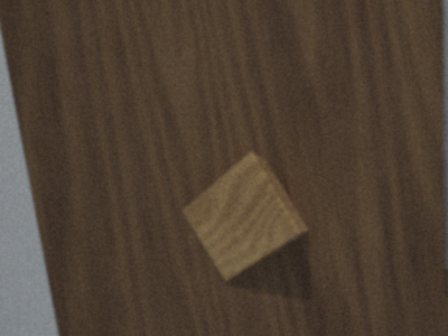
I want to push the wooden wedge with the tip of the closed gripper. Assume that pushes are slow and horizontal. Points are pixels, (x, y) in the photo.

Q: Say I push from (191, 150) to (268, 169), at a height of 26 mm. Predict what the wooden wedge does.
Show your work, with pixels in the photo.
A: In the photo, it goes mostly right.
The center of mass is at (253, 213). Projected to the push's height, it's at (247, 212).
The push's line passes above the center of mass.
Pushing right, above the center of mass, turns it clockwise.
Answer: It slides, and turns clockwise by about 25° (seen from above).
